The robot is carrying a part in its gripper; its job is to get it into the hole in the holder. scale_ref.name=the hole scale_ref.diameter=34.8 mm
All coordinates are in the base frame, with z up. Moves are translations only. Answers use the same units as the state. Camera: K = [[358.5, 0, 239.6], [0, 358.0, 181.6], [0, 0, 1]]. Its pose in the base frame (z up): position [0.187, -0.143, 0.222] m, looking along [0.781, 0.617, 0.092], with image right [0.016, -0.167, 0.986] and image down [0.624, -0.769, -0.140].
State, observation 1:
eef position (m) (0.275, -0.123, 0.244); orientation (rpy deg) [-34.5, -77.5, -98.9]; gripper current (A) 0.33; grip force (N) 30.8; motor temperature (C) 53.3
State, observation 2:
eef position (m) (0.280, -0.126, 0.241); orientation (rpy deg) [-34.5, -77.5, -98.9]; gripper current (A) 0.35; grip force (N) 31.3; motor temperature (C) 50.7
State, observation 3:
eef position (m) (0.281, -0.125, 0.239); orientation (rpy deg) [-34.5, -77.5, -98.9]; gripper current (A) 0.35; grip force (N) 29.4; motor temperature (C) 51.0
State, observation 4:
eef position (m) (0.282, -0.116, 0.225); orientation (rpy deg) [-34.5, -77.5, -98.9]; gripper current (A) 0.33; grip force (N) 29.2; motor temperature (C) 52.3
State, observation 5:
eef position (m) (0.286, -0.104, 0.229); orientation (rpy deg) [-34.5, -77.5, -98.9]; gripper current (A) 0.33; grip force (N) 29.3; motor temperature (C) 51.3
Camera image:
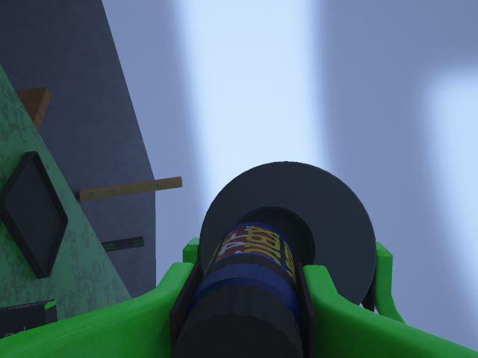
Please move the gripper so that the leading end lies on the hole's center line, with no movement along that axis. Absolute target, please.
(0.285, -0.104, 0.235)
